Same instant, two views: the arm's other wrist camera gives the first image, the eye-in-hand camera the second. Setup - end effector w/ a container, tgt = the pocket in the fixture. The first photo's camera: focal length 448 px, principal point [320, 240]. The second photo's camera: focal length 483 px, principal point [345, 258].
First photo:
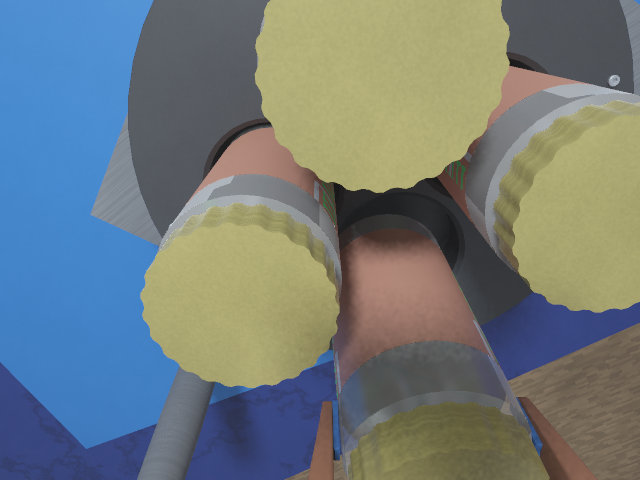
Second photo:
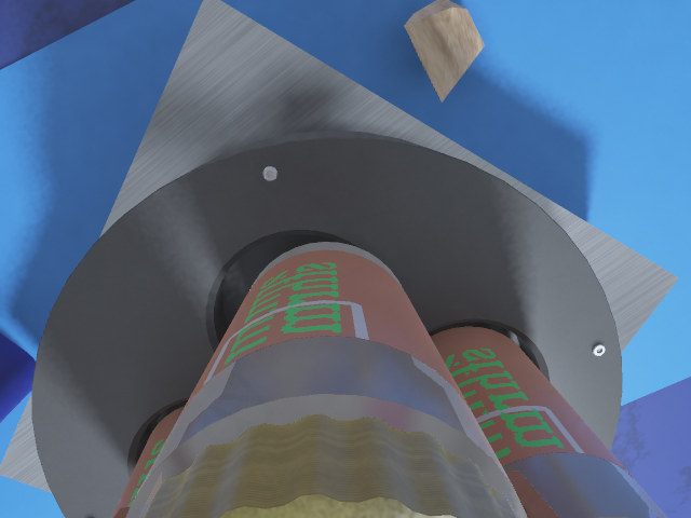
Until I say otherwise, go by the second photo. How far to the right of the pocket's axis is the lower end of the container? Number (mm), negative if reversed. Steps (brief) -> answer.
Leading end at [327, 321], pocket at [302, 321]
Gap along the axis ≈ 4.0 mm
Pushed straight in, it lands at [326, 315]
Its miss has a component of 24.6 px right
Scale that way ≈ 3.24 px/mm
Offset = 24.6 / 3.24 = 7.6 mm
Answer: 7.6
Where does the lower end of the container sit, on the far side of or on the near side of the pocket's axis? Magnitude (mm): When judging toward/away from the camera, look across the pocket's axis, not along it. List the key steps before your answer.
The second photo: leading end at [327, 321], pocket at [302, 321]
The first photo: leading end at [382, 262], pocket at [398, 254]
Let g be the gap along the axis, d the offset away from the second photo's camera, and s the offset to the right in the second photo
s ≈ 7.6 mm
In the second photo it looks -0.2 mm out along the axis: 0.42 g + 0.9 d - 0.05 s = -0.2
In the first photo it looks 1.0 mm out along the axis: 0.49 g - 0.82 d - 0.3 s = 1.0
Solving: g = 3.9 mm, d = -1.6 mm
Answer: 1.6 mm to the near side
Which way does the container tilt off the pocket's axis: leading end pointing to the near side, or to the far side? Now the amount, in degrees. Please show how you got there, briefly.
Leading end at [327, 321]
50 mm back along its center line: [327, 406]
If it were straight, that would be at [336, 425]
The difference has a component of 18.8 px to the near side
At about 4.23 px/mm, that's 18.8 / 4.23 = 4.4 mm
Its tail end leans asin(4.4 / 50) = 5° that way, so its leading end points to the far side
Answer: 5 deg to the far side
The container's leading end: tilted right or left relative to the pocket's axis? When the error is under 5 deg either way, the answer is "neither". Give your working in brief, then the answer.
Leading end at [327, 321]
50 mm back along its center line: [327, 406]
If it were straight, that would be at [336, 425]
The difference has a component of 8.5 px left
At about 4.95 px/mm, that's 8.5 / 4.95 = 1.7 mm
Its tail end leans asin(1.7 / 50) = 2° that way, so its leading end points right
Answer: neither
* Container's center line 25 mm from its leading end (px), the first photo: [392, 298]
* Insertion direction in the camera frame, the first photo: [0.00, -0.44, 0.90]
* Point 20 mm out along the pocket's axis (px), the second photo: [301, 352]
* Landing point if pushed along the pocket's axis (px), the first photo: [381, 257]
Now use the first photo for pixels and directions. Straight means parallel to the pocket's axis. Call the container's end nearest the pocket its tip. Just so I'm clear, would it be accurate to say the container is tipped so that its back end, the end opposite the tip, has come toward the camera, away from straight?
No
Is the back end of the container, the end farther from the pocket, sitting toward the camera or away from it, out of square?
Away from it
